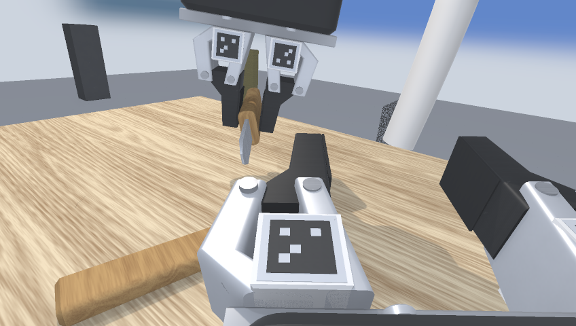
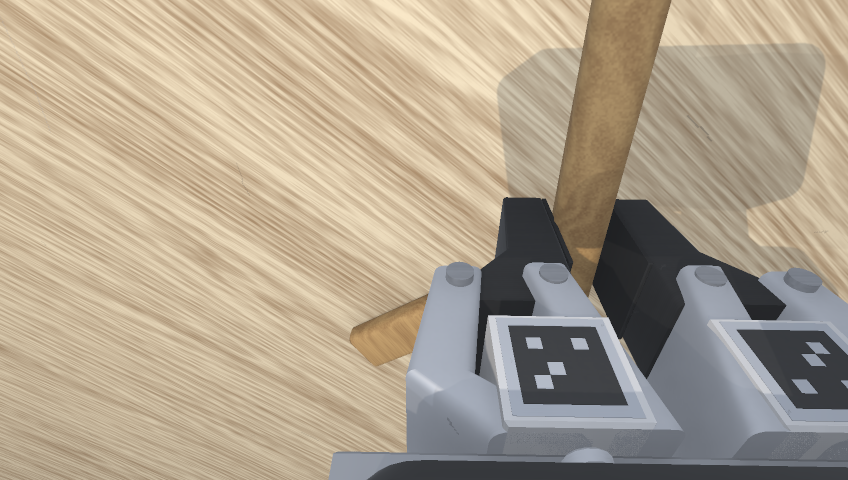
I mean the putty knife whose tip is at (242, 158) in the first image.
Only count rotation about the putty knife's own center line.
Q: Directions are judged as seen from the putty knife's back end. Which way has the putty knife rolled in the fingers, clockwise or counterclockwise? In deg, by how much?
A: Clockwise, 16°

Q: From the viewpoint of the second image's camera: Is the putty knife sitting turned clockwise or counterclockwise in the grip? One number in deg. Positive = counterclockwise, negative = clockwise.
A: -16

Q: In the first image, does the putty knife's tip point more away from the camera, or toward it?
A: Toward

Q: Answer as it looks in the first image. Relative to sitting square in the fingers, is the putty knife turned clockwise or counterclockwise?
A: Counterclockwise
